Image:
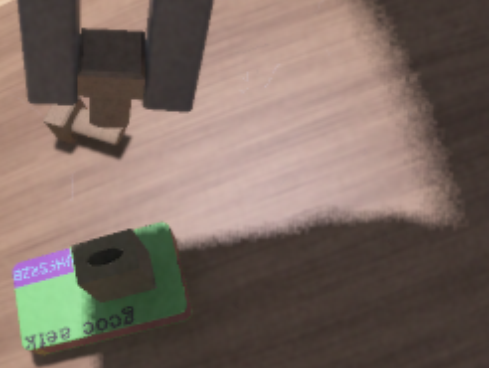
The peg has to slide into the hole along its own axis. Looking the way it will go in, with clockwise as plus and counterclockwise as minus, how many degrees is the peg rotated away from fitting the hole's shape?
+12.9°

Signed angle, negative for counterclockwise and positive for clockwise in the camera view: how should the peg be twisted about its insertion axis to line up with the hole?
-12.9°

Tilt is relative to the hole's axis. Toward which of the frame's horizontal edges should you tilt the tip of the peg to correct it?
Toward the top edge

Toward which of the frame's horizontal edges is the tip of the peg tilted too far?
Toward the bottom edge

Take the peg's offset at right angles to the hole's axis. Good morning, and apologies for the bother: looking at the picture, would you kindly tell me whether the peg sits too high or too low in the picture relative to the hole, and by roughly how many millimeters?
Too high, by 29.0 mm

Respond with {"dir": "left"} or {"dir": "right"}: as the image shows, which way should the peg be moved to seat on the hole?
{"dir": "left"}

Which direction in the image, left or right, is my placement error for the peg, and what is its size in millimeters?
Right, 10.8 mm

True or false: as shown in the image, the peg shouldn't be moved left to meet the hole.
False

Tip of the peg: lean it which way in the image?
Right

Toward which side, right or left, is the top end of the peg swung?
right
